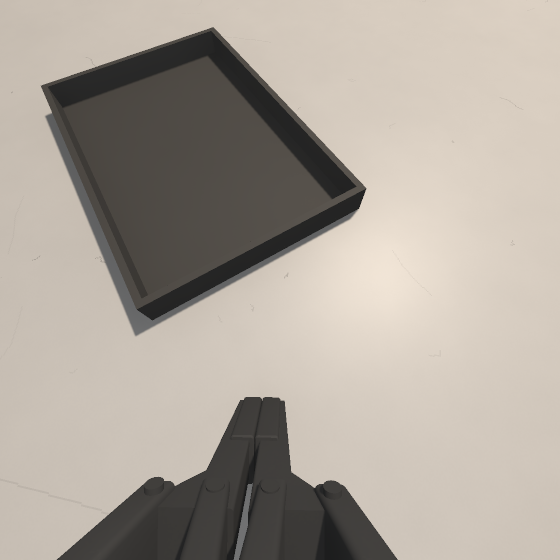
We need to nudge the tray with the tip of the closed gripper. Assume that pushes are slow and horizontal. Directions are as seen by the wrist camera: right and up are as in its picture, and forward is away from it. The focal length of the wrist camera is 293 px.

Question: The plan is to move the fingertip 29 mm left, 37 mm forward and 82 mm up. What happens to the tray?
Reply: It slides along with almost no turn.

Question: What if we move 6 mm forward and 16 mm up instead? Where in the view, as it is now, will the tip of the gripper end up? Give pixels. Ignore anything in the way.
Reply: (262, 373)

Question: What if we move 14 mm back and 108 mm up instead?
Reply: (260, 158)
